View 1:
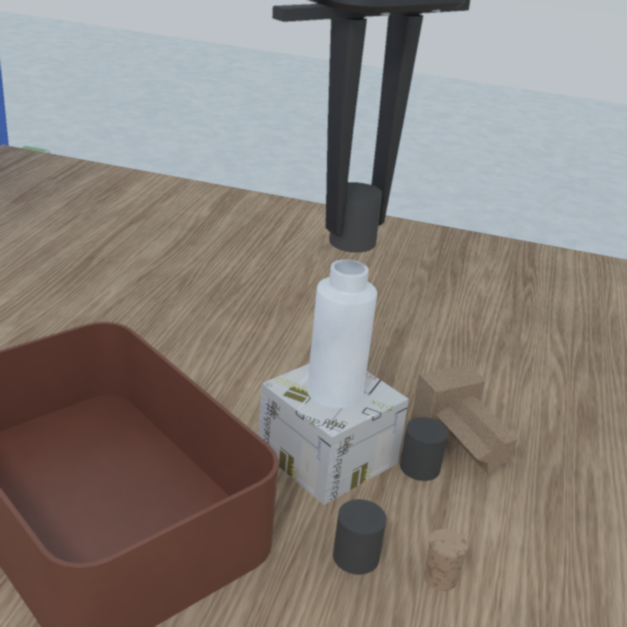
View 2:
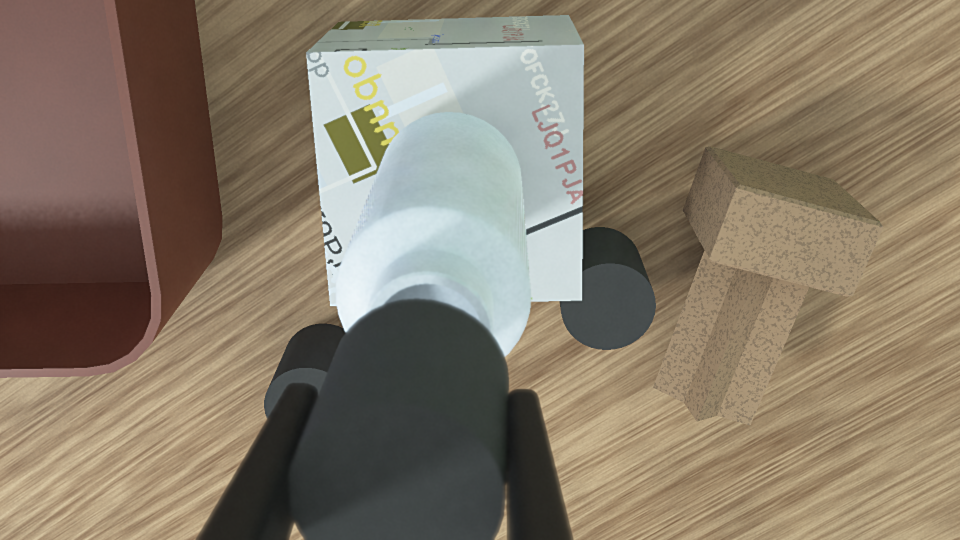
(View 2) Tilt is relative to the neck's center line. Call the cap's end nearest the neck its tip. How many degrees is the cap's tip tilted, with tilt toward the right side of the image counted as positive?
2°
